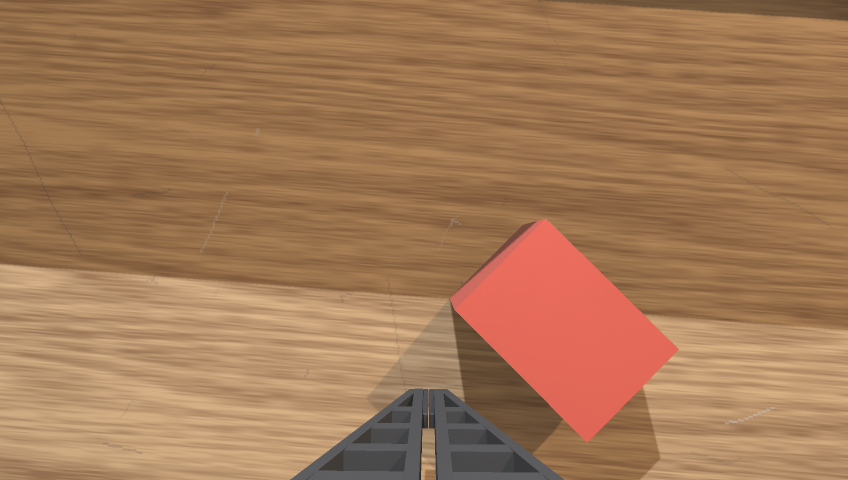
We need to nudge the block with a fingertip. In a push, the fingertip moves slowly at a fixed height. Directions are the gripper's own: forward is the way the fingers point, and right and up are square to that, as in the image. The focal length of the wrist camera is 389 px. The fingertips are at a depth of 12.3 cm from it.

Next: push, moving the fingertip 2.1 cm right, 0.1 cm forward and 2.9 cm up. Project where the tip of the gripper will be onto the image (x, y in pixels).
[494, 304]

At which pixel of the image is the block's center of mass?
[551, 320]

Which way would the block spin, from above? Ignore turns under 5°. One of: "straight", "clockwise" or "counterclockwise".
clockwise
